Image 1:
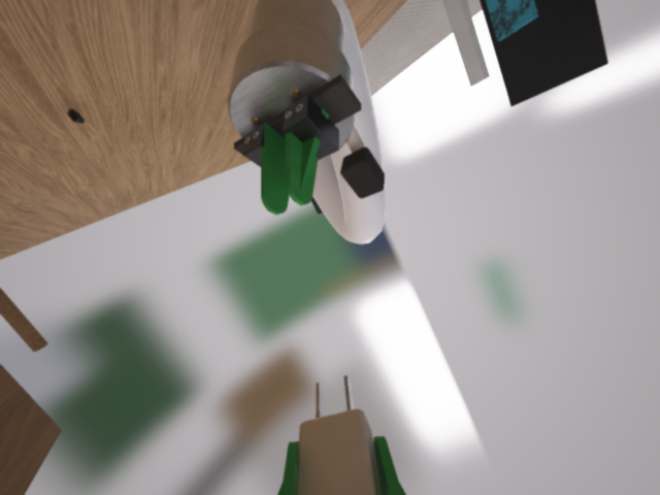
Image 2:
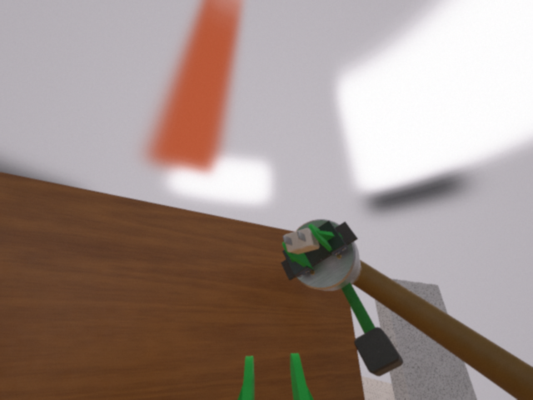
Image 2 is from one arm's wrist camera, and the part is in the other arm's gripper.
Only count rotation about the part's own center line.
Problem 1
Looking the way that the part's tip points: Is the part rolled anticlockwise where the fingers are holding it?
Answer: yes
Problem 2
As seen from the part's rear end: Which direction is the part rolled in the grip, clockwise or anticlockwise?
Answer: anticlockwise
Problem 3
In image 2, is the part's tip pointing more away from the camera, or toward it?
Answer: toward
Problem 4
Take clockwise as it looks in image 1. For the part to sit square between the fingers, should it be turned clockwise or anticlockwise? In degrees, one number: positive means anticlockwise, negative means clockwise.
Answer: -16.6
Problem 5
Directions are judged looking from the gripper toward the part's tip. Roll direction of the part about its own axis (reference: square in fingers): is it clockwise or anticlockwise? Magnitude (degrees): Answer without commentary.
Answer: anticlockwise, 16.6 deg
